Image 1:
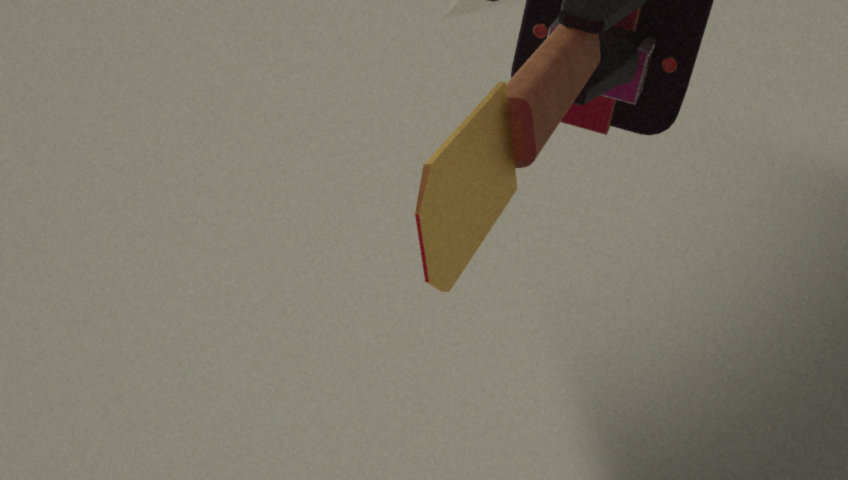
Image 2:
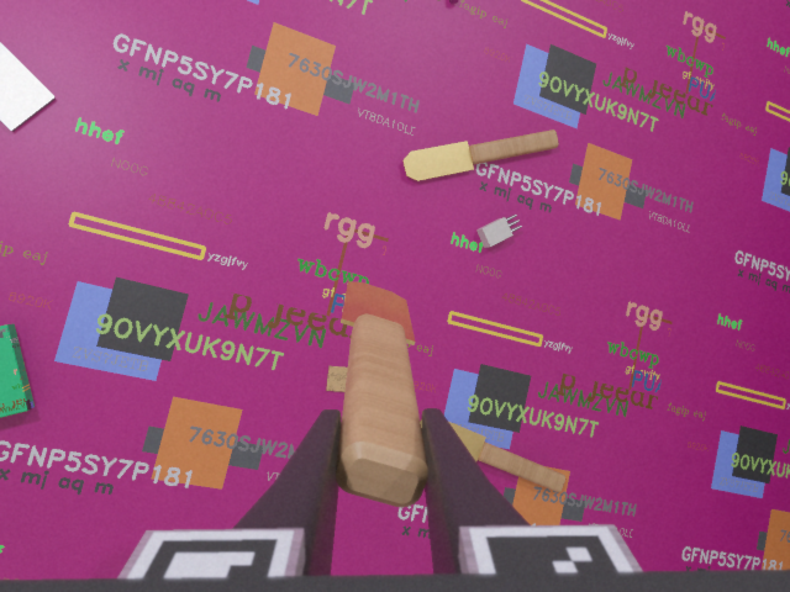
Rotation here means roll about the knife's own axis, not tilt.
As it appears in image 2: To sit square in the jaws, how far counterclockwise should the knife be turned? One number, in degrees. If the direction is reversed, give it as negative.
+19

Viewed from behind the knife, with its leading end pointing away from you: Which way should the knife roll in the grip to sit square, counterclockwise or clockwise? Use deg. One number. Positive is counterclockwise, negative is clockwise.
+19

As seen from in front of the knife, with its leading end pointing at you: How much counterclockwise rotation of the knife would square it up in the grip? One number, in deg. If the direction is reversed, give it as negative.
-19

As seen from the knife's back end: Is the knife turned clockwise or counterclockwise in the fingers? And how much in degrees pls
19° clockwise
